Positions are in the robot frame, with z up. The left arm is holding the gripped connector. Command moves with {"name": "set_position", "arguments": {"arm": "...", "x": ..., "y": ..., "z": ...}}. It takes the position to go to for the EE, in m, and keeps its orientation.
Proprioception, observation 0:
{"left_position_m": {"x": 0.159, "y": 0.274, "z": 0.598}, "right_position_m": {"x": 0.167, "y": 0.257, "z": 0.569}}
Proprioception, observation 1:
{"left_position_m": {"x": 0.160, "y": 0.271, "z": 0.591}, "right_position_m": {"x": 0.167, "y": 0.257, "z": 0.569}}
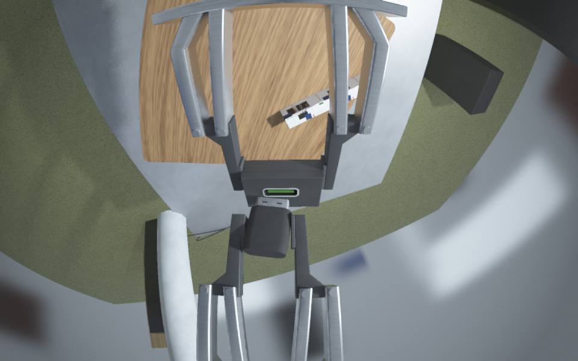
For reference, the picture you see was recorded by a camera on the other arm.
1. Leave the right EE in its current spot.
{"name": "set_position", "arguments": {"arm": "right", "x": 0.167, "y": 0.257, "z": 0.569}}
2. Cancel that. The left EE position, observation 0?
{"x": 0.159, "y": 0.274, "z": 0.598}
